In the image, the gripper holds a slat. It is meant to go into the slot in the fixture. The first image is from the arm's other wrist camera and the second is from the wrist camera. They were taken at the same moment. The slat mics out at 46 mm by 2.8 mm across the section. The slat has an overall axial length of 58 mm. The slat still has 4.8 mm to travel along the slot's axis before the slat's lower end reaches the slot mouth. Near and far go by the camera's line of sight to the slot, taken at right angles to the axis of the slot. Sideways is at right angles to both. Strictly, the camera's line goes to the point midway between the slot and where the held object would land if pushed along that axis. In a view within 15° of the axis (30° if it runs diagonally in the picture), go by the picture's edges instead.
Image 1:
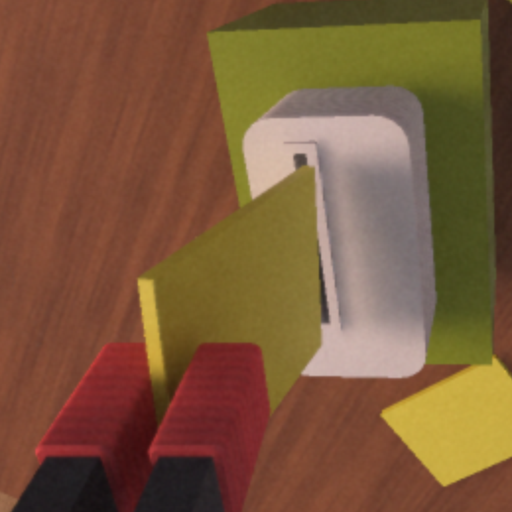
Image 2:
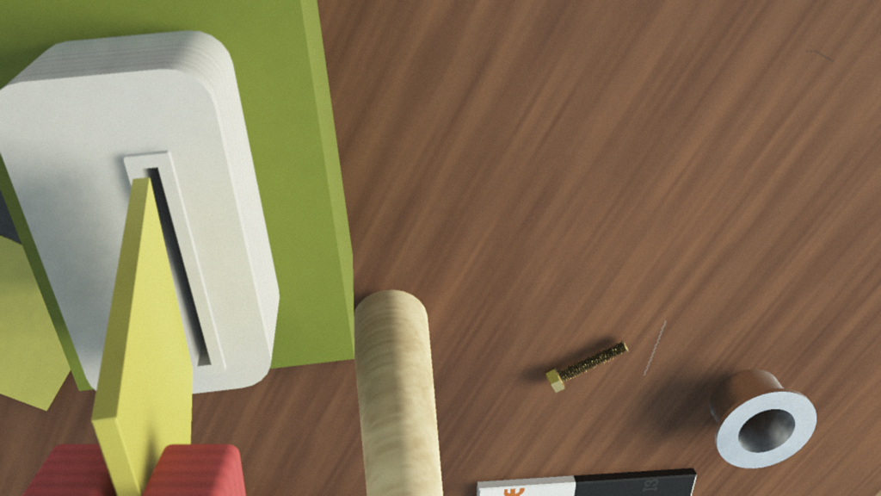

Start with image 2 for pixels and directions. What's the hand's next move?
Swing the slat's rear end 9 degrees to the left, pivoting on its leading end. Turn it 4 degrees anticlockwise, as seen from its rear end. Move the slat 1.9 mm to the right and 0.6 mm away from the viewer. Then slide it straight in.
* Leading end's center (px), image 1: x=313, y=258
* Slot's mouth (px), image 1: x=312, y=243
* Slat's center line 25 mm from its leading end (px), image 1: x=263, y=310
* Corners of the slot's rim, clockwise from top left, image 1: x=292, y=154, x=306, y=153, x=330, y=324, x=318, y=324
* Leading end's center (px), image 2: x=165, y=282
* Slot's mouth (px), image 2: x=178, y=274
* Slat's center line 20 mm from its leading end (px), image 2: x=159, y=350
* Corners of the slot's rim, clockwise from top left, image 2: x=140, y=168, x=157, y=167, x=211, y=364, x=196, y=366
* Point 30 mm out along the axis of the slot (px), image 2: x=145, y=370
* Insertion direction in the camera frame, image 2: [-0.11, -0.50, 0.86]
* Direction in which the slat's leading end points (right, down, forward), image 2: [-0.23, -0.56, 0.80]
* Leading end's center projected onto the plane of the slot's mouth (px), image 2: x=170, y=268
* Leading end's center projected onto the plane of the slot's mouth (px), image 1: x=318, y=248
